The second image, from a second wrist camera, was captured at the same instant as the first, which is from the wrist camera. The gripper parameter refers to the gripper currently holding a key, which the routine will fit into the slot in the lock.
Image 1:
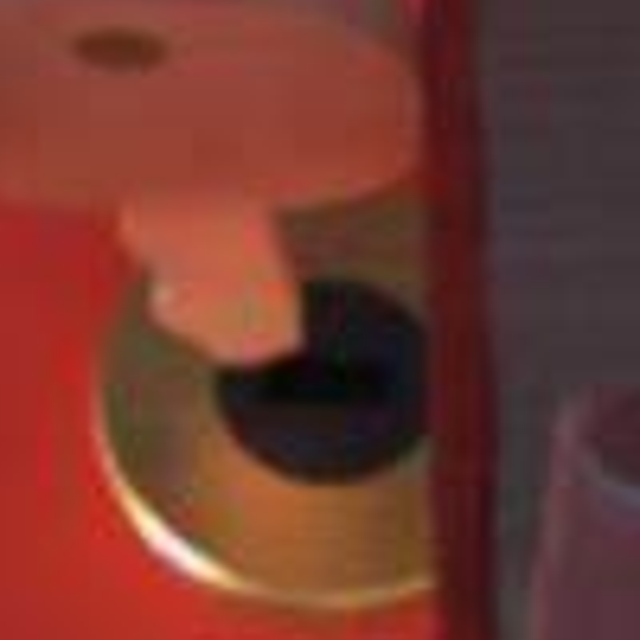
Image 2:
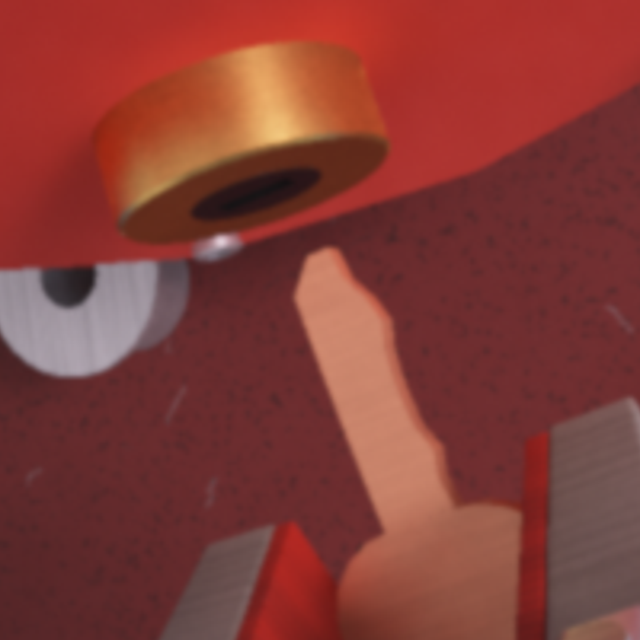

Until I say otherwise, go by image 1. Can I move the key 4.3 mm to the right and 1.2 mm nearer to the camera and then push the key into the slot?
No. Turn the key 3° clockwise, as seen from its back end. Then make that move, and guide it straight in.
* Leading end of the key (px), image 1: [238, 338]
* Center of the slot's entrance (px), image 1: [327, 381]
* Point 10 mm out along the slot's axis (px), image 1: [317, 330]
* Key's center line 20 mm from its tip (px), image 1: [196, 218]
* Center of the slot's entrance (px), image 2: [256, 194]
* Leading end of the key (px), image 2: [323, 253]
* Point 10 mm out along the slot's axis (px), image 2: [289, 293]
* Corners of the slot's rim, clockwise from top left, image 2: [215, 207], [285, 177], [297, 182], [228, 210]
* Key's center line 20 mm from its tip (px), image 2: [400, 456]
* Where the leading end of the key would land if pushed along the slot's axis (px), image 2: [297, 177]
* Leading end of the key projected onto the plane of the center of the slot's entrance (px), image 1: [249, 377]
